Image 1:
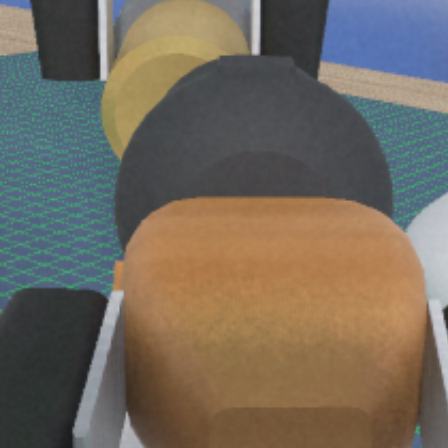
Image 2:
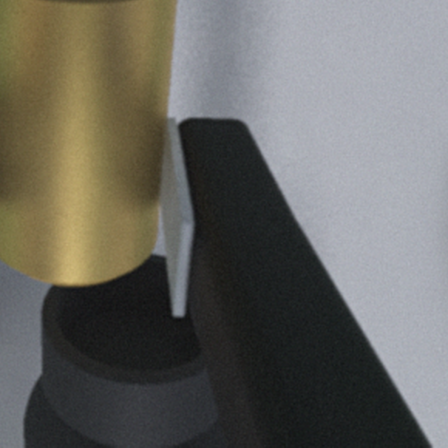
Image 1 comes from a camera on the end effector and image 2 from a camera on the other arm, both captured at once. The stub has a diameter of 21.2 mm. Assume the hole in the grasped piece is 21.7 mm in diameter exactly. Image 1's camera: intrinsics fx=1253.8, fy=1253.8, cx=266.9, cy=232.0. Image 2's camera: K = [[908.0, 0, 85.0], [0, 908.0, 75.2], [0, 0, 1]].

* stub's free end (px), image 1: (177, 115)
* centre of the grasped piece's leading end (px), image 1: (246, 153)
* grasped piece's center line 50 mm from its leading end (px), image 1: (268, 303)
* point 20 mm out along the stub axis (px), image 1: (172, 155)
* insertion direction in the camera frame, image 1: [-0.03, -0.33, 0.94]
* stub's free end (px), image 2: (71, 241)
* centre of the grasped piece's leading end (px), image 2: (138, 310)
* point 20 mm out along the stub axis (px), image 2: (67, 364)
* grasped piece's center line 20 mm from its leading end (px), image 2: (133, 422)
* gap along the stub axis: 12 mm
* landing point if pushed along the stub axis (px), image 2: (144, 234)
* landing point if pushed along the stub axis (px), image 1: (245, 129)

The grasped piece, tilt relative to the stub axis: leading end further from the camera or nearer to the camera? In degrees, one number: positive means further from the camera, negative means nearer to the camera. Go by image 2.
0

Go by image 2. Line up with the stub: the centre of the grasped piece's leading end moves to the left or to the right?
left

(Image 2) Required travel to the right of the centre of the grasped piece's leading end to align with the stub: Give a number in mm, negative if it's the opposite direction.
-9

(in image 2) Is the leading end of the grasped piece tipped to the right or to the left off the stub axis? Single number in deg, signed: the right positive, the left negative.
-1

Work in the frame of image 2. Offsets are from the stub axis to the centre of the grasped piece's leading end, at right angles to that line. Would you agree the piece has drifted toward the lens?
No

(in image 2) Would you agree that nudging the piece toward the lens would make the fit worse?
No
